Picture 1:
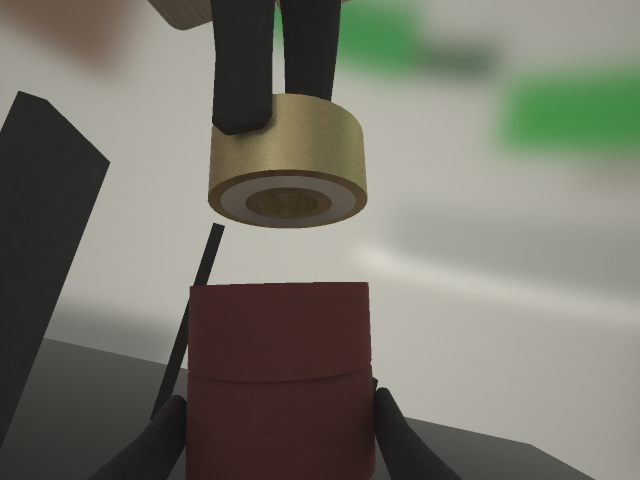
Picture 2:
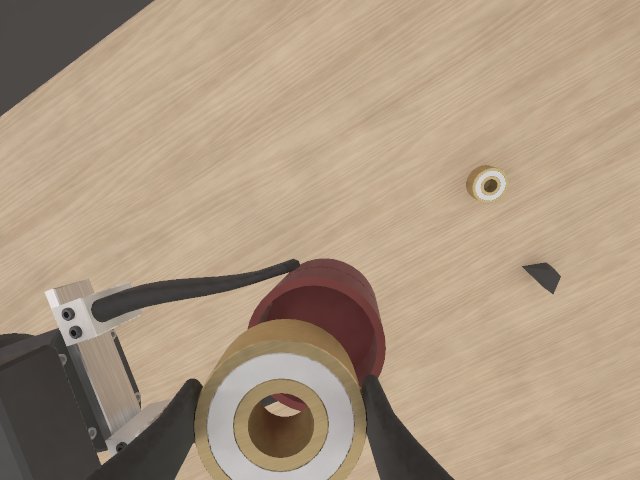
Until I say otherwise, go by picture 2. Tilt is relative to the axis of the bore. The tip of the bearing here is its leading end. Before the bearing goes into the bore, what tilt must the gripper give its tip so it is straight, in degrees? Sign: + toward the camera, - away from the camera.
+5°
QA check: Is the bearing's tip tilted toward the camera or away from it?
The tip is tilted 5° away from the camera.
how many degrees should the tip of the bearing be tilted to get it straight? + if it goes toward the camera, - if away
+5°
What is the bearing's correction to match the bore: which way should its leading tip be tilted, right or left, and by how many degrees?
Right, 6 degrees
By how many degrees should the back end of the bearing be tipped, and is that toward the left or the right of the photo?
6°, toward the left.
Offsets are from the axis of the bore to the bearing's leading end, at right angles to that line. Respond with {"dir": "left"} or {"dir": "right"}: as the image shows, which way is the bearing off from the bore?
{"dir": "left"}
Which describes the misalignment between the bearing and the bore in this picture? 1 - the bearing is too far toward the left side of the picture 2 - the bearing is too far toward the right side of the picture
1
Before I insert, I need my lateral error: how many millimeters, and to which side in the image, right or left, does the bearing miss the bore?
3.9 mm, left
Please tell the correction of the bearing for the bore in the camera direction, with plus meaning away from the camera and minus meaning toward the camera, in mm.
-6.1 mm
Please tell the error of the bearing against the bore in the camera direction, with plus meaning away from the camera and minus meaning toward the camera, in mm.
+6.1 mm
